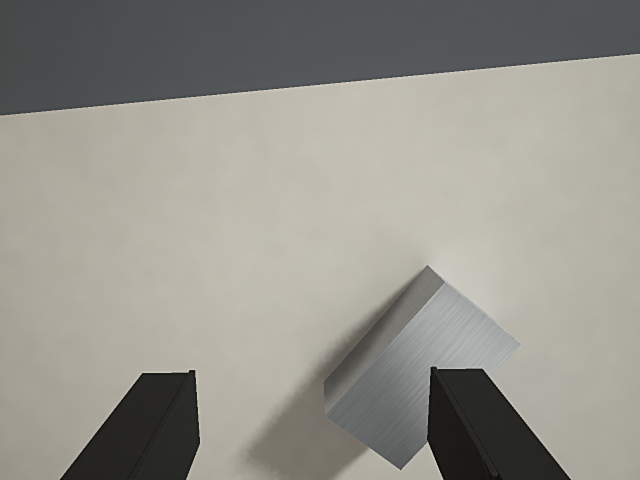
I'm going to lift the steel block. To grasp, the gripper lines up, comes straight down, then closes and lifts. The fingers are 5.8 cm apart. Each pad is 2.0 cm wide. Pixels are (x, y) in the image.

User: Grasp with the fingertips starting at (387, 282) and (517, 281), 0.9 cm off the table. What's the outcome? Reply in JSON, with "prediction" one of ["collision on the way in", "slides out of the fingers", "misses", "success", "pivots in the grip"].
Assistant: {"prediction": "slides out of the fingers"}
